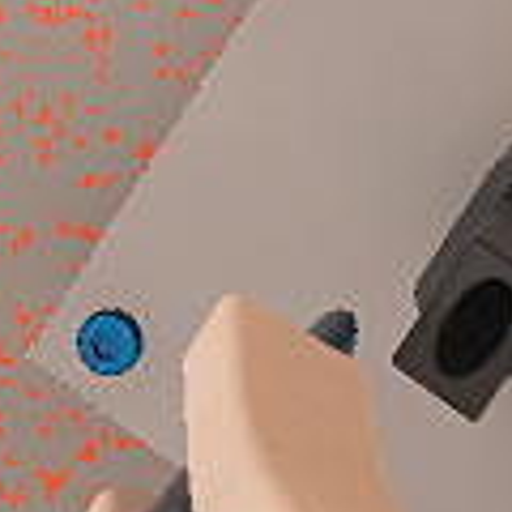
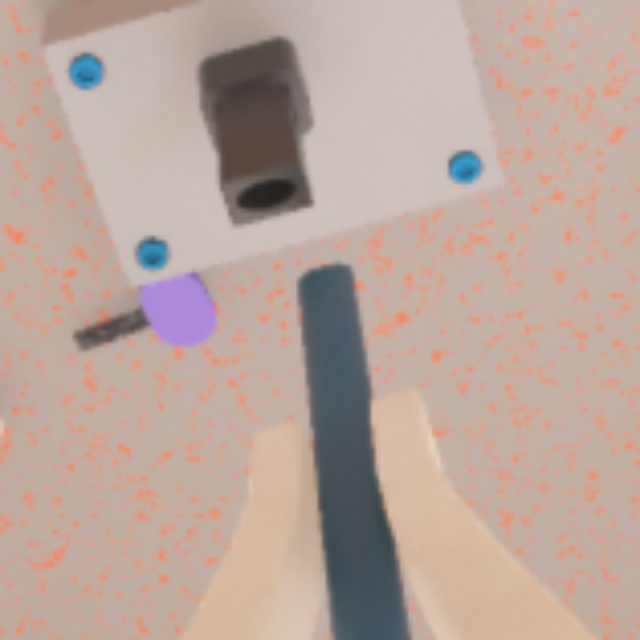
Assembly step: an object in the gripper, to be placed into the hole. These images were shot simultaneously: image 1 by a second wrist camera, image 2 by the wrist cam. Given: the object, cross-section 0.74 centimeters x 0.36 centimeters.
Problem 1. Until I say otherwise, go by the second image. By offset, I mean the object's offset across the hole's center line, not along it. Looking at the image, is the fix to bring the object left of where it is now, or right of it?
The fix is to bring it left.

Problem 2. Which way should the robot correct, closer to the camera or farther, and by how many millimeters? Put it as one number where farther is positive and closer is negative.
-6.5 mm
